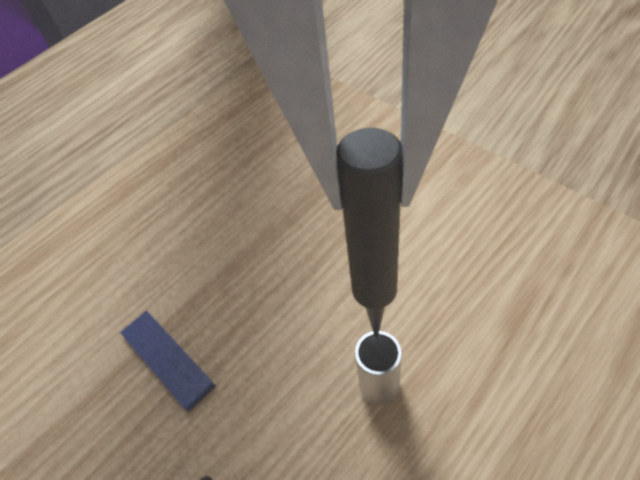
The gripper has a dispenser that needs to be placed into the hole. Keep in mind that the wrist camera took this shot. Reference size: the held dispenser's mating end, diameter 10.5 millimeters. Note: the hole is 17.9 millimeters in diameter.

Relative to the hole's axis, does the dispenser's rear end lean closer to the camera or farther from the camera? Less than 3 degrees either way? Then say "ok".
ok

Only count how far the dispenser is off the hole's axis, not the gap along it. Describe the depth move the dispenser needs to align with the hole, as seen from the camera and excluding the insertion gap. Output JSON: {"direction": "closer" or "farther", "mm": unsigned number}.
{"direction": "closer", "mm": 5.4}

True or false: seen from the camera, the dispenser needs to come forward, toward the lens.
True

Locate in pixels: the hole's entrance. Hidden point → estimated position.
(378, 352)

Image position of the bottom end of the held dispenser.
(376, 335)

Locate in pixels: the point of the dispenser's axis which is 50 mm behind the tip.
(373, 275)

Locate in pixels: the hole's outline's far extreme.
(377, 333)

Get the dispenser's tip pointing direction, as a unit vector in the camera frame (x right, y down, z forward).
[0.11, 0.58, 0.81]

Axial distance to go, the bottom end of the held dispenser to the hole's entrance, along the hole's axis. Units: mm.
5.4 mm

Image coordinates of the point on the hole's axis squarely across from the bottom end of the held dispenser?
(377, 347)

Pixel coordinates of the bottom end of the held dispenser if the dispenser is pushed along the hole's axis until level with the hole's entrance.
(376, 340)
